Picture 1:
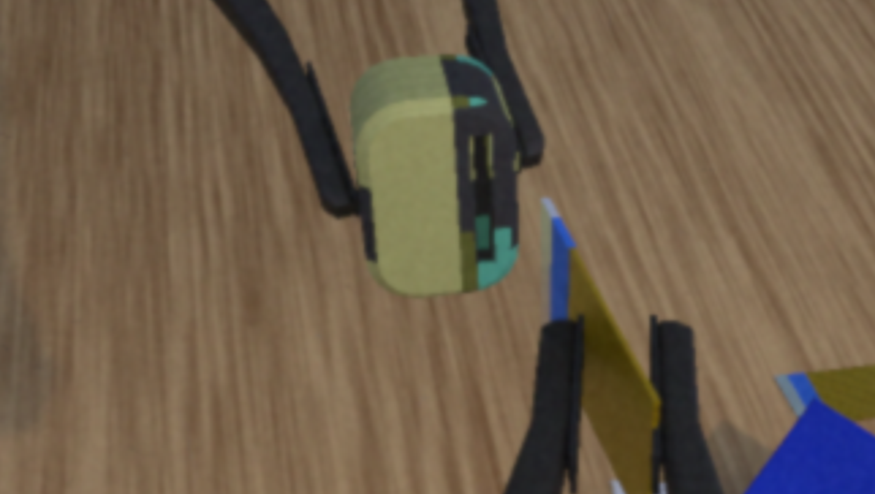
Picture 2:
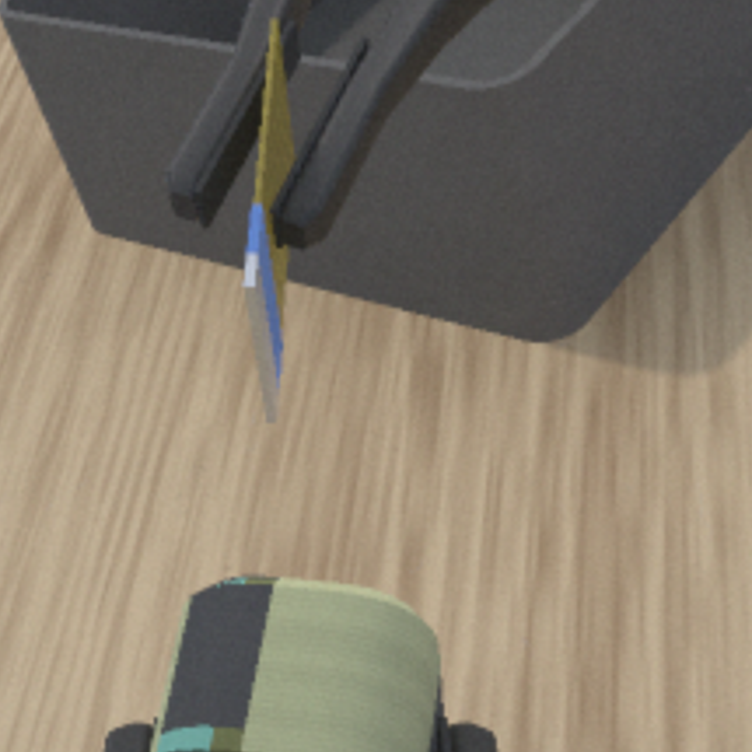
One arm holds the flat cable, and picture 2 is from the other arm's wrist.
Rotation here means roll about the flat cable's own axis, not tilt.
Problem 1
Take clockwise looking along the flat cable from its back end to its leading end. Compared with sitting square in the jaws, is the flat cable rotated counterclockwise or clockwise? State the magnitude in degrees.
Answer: Clockwise, 2°
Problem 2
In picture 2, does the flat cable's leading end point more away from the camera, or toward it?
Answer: Toward
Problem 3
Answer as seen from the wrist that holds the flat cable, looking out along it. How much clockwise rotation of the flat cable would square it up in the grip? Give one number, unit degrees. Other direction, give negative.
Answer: -2
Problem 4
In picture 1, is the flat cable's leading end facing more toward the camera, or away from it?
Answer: Away
